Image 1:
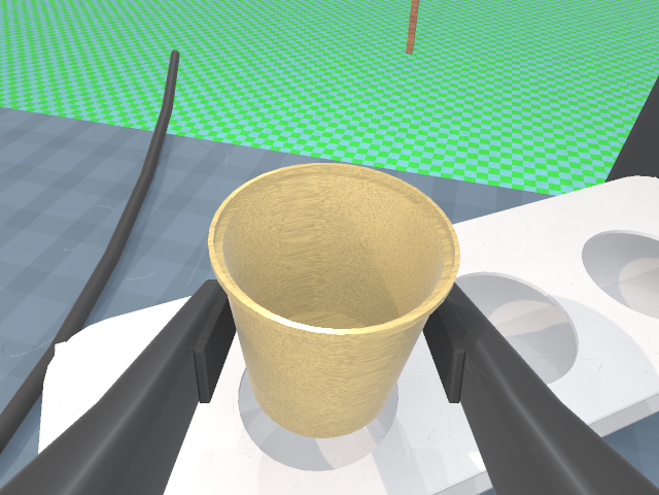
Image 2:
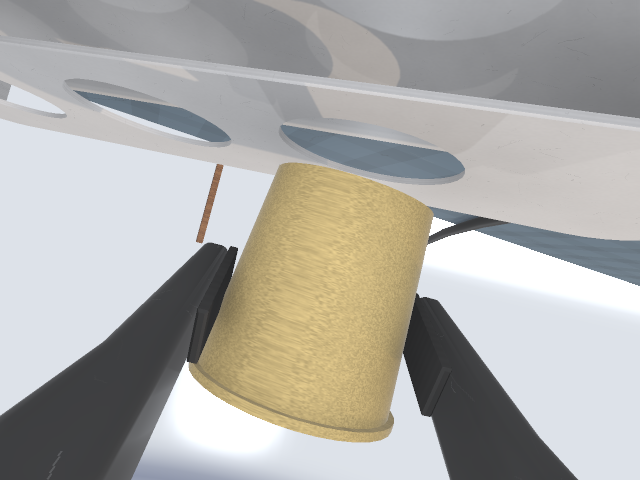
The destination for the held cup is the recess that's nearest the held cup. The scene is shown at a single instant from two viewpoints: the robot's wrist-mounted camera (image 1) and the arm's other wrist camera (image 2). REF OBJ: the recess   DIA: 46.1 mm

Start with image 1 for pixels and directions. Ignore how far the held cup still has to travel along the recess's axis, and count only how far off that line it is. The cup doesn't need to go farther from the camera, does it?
No, it doesn't.
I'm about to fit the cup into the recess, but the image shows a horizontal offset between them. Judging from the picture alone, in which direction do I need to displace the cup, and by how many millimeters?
Left, 1.2 mm.
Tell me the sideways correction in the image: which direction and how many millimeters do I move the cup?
Left, 1.2 mm
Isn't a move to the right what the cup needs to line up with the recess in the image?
No
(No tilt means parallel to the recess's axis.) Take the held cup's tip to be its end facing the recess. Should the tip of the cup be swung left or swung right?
It should be swung right.
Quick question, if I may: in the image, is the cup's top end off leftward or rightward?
It is off 4° rightward.
